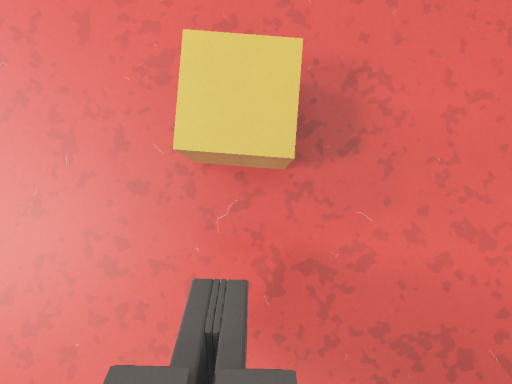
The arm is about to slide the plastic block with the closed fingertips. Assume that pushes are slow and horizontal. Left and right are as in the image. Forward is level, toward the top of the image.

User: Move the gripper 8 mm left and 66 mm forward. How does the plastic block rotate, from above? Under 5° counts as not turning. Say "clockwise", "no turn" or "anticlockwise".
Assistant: clockwise

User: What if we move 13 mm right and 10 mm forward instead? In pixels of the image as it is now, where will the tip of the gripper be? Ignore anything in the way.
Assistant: [260, 274]

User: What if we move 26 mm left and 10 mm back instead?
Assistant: [141, 339]
